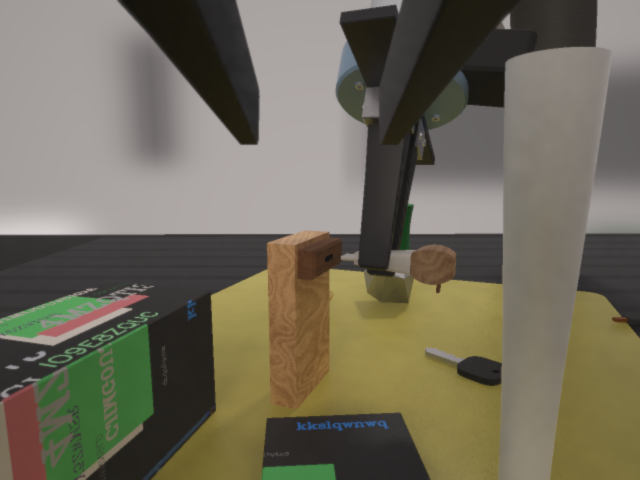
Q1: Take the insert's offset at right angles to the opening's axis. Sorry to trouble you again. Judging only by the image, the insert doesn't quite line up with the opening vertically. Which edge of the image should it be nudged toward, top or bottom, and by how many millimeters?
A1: Bottom, 1.2 mm
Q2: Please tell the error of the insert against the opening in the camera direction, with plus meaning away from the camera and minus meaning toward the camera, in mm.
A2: +5.3 mm
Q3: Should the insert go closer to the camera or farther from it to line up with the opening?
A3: Closer
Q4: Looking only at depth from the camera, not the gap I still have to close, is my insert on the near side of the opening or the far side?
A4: It's on the far side.
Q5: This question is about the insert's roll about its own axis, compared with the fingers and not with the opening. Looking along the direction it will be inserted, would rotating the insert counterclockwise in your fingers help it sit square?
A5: No
